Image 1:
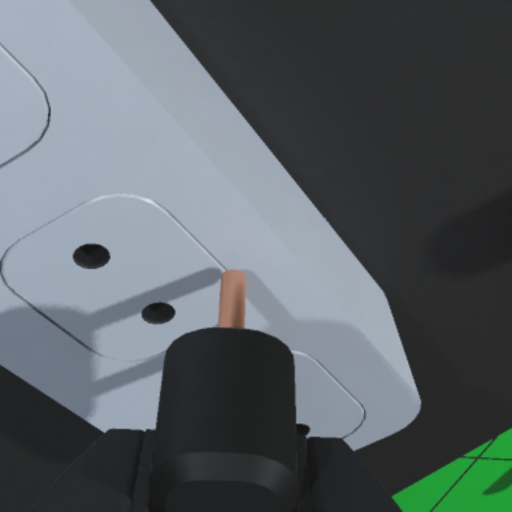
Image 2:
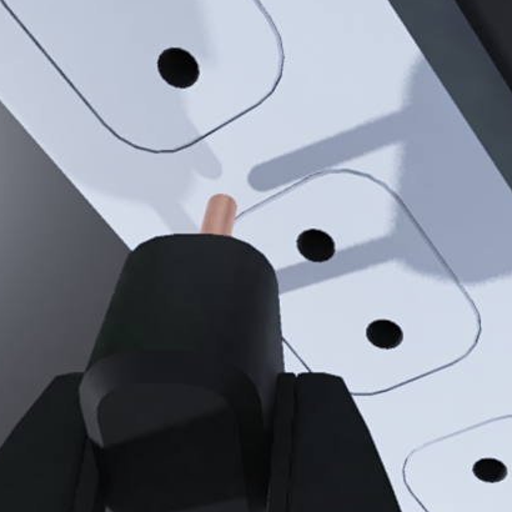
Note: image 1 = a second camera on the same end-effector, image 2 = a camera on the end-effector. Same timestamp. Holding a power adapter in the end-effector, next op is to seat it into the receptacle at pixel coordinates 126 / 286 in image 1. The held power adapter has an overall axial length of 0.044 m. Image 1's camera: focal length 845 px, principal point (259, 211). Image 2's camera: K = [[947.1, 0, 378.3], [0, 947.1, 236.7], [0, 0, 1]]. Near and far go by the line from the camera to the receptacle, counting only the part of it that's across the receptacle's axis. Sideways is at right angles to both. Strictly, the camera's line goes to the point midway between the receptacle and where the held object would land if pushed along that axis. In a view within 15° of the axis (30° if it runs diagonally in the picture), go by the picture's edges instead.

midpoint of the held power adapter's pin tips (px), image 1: (231, 314)
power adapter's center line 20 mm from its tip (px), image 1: (227, 405)
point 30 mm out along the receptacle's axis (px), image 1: (132, 437)
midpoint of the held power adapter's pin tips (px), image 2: (228, 256)
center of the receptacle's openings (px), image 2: (351, 291)
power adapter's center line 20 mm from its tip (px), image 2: (209, 345)
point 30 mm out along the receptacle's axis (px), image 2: (309, 425)
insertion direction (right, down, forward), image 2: [0.16, -0.53, 0.83]
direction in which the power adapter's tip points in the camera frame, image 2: [0.00, -0.58, 0.81]
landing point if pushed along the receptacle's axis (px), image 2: (233, 246)
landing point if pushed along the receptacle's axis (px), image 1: (230, 302)
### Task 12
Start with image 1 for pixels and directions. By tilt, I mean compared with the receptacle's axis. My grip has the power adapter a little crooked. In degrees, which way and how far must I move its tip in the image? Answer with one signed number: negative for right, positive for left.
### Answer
9°
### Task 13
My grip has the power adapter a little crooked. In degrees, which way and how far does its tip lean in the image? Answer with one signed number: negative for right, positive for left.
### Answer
-9°
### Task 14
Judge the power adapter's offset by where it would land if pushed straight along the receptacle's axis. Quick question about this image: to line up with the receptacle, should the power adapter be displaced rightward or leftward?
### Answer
It should be displaced leftward.
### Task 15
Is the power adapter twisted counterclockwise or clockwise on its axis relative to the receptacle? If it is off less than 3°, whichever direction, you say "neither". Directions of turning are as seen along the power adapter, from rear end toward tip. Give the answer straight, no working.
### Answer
clockwise
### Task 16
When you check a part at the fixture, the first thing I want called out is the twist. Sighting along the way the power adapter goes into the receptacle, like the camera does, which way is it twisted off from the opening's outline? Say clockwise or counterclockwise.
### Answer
clockwise
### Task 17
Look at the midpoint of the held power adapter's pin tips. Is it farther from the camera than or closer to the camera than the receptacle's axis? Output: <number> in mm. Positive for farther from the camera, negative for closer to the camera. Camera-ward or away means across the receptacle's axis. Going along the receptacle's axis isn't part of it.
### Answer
7.4
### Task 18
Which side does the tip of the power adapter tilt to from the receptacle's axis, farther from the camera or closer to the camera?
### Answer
farther
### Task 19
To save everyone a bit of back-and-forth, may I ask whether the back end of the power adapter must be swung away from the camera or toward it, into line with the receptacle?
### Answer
Away
